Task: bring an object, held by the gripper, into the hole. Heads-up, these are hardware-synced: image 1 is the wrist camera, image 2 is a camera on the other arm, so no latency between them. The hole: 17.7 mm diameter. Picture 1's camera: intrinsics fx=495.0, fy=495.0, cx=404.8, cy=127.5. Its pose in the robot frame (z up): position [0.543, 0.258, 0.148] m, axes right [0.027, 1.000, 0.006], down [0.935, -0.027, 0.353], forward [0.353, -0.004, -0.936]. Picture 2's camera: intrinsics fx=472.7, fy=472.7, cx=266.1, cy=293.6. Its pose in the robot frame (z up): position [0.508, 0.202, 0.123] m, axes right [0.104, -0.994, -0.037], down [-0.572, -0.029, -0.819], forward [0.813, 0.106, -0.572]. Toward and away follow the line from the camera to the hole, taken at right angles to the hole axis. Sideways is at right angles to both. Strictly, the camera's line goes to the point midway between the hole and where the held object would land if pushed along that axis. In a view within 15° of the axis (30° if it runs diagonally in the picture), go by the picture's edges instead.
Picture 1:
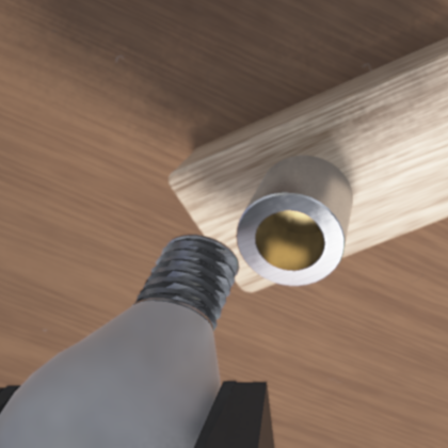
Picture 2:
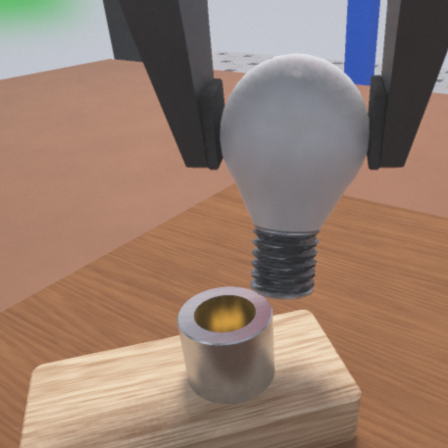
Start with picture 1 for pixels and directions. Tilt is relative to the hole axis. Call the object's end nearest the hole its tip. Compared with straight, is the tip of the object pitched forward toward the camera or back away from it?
The tip is pitched forward toward the camera.
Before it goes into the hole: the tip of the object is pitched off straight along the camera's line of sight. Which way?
Toward the lens
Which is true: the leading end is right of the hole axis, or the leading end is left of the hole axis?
left
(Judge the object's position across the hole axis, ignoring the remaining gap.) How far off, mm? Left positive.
16.5 mm
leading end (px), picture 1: (203, 257)
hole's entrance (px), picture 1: (290, 241)
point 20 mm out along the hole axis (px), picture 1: (270, 295)
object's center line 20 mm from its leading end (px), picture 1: (163, 340)
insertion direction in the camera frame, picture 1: [-0.01, -0.35, 0.94]
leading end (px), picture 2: (281, 289)
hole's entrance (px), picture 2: (224, 312)
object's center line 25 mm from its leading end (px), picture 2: (289, 191)
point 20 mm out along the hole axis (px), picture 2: (218, 251)
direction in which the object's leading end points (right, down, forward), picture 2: [-0.07, 0.94, 0.33]
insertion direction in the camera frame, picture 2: [0.04, 0.82, 0.57]
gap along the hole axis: 11.5 mm
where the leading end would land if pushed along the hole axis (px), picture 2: (282, 323)
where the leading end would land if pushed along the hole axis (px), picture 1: (220, 229)
